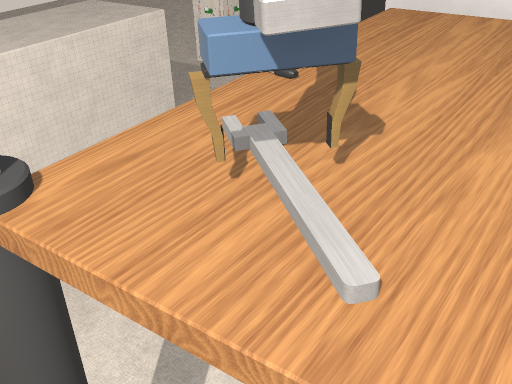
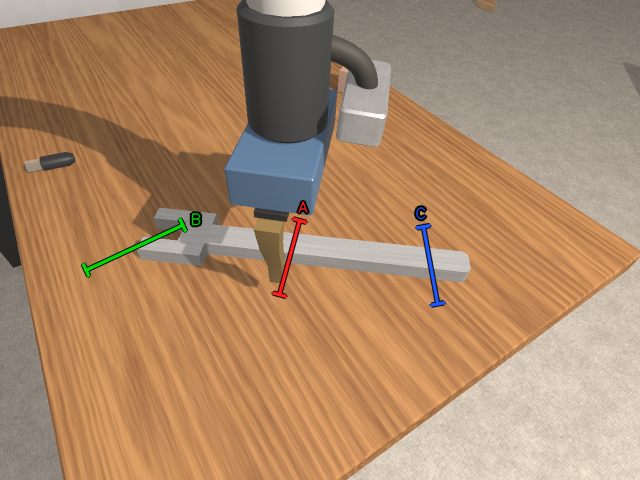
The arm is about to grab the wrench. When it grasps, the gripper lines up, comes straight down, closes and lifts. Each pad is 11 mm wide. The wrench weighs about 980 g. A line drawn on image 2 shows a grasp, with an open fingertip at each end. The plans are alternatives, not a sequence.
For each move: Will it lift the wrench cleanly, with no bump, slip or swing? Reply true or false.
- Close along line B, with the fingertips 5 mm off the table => false
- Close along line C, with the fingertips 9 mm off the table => false
